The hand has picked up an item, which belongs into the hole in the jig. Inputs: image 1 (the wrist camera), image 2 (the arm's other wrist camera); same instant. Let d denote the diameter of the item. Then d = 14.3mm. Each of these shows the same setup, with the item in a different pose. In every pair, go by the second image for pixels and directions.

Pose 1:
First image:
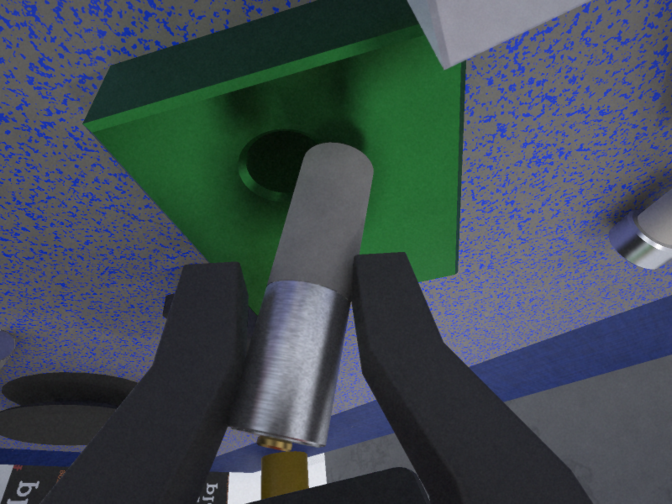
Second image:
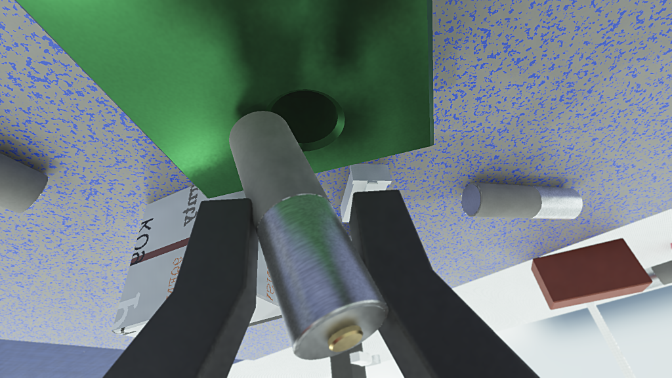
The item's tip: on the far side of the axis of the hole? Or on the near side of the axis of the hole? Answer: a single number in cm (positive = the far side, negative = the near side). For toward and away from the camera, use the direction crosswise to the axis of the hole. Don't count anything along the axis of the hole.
0.26

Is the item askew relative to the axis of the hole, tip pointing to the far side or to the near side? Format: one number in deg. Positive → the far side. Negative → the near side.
10.8
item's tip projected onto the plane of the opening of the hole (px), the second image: (260, 131)

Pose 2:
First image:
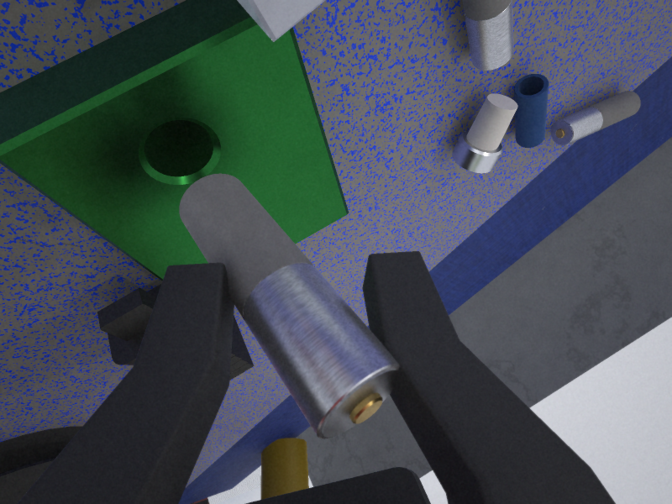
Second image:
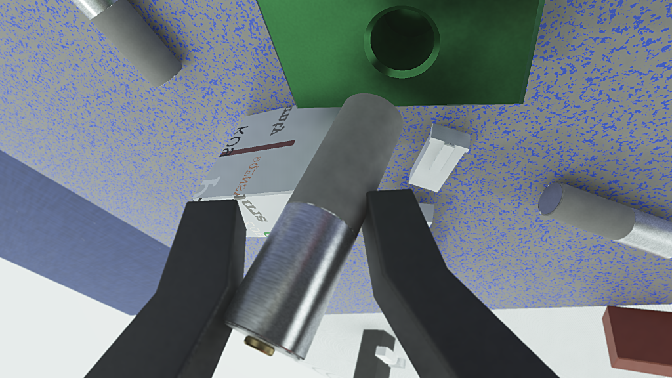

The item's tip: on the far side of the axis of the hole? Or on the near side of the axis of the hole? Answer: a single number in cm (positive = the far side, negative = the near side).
0.44

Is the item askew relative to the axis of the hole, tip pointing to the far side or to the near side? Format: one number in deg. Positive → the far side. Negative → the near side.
-6.6
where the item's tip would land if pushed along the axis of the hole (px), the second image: (391, 58)

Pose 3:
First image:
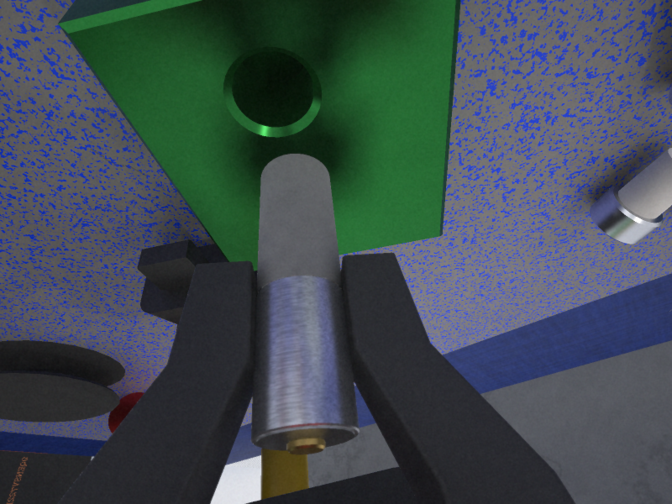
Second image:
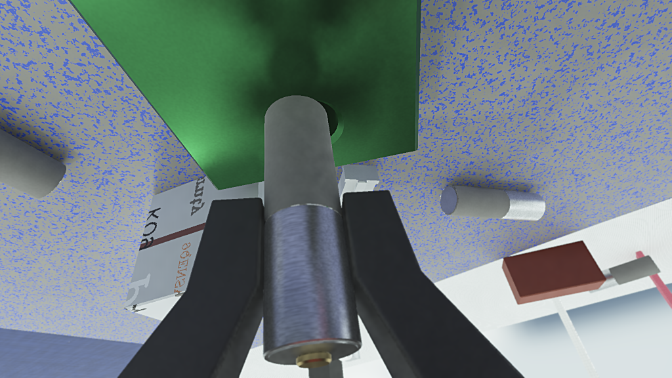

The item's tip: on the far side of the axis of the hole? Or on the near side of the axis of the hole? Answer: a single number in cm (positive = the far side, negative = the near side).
-1.26

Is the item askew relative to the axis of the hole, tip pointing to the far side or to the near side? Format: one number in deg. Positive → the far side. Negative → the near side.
0.0
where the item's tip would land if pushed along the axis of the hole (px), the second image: (294, 90)

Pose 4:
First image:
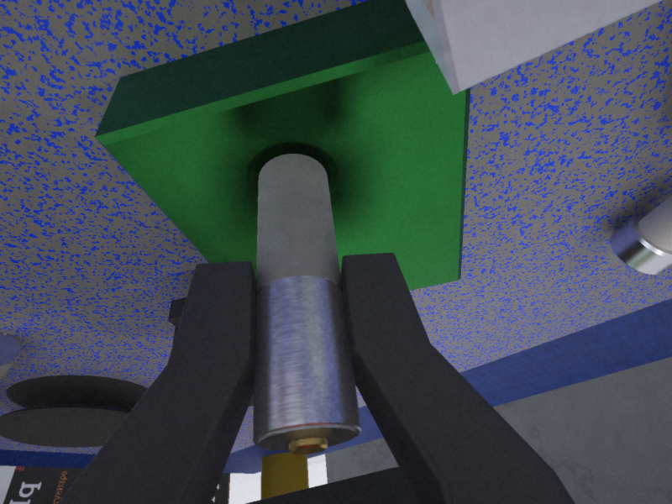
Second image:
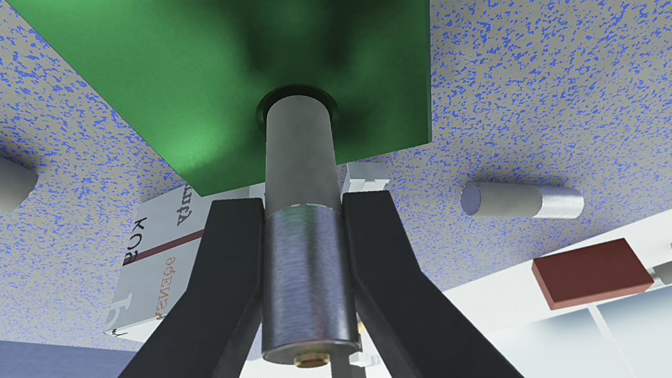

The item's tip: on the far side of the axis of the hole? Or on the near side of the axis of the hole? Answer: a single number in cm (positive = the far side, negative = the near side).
0.00

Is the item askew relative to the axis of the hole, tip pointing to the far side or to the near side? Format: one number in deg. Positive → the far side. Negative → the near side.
0.0
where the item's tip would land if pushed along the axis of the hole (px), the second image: (298, 119)
